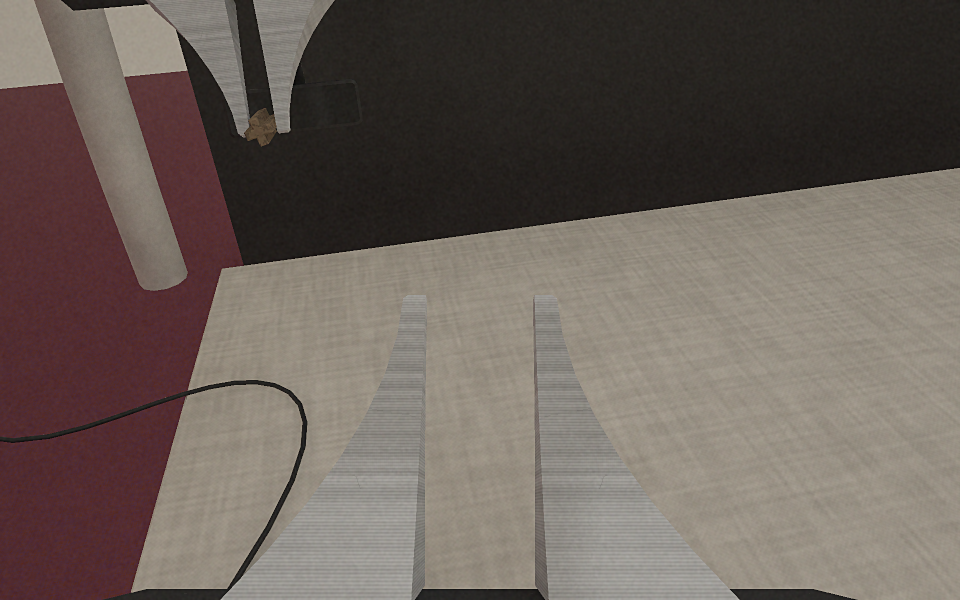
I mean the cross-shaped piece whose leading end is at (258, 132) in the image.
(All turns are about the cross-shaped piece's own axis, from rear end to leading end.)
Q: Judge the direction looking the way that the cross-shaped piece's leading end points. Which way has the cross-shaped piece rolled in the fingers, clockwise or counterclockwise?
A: clockwise
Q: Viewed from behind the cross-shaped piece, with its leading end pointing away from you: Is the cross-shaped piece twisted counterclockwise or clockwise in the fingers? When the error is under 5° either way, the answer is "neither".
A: clockwise
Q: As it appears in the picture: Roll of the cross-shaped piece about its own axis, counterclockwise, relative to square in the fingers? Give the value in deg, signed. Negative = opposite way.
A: 14
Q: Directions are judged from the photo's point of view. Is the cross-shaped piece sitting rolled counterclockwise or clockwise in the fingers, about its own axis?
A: counterclockwise
